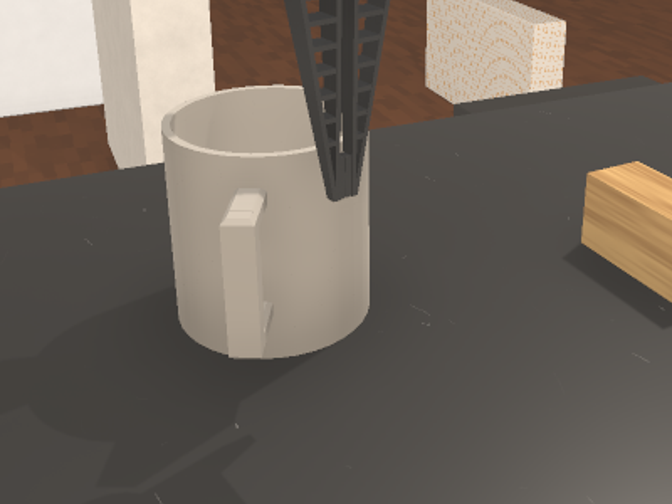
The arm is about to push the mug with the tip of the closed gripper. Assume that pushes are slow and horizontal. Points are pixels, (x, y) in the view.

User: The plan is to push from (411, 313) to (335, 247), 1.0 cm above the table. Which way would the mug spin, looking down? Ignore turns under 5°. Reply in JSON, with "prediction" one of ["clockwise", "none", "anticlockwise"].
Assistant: {"prediction": "anticlockwise"}
